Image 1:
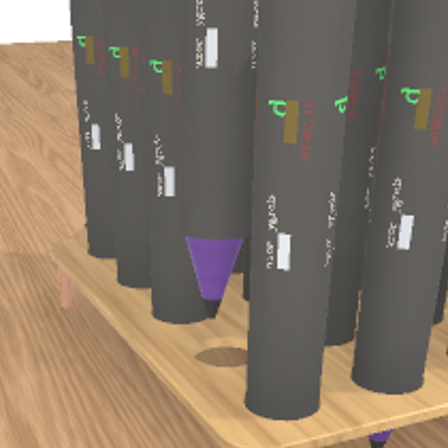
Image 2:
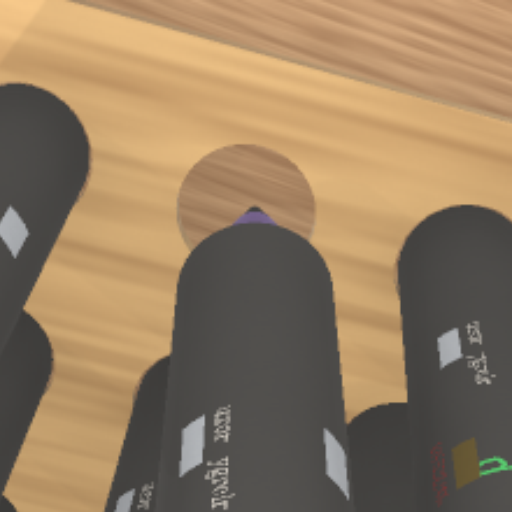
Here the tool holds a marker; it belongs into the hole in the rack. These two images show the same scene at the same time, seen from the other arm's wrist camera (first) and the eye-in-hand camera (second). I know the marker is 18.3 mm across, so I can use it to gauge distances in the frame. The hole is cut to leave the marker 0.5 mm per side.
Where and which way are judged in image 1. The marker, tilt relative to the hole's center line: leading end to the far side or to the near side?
near side
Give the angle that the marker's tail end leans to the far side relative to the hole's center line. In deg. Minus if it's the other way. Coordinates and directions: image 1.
5
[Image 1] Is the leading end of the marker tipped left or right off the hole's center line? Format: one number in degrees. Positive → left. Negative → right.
1
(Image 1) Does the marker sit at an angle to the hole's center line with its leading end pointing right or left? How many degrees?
left, 1°
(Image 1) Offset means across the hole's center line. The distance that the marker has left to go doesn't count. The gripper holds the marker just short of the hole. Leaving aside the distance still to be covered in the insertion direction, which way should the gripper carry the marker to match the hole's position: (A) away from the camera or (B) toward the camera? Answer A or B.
A
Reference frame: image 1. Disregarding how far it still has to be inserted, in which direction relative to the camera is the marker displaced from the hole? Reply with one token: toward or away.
toward
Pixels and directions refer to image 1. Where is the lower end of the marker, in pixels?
(211, 317)
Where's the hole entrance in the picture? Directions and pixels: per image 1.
(226, 351)
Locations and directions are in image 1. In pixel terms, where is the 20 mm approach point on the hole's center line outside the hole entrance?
(228, 282)
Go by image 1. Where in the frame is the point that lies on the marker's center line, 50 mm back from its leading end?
(218, 117)
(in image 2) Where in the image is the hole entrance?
(245, 213)
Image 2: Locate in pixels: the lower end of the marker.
(254, 212)
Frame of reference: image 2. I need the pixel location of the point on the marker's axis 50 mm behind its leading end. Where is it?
(254, 421)
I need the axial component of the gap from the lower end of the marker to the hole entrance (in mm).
10.5 mm
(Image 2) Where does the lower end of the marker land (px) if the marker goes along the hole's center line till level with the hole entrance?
(259, 185)
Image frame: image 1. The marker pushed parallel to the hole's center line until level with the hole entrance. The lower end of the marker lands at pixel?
(211, 353)
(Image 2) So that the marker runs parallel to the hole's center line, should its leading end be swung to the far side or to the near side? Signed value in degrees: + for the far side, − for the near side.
4
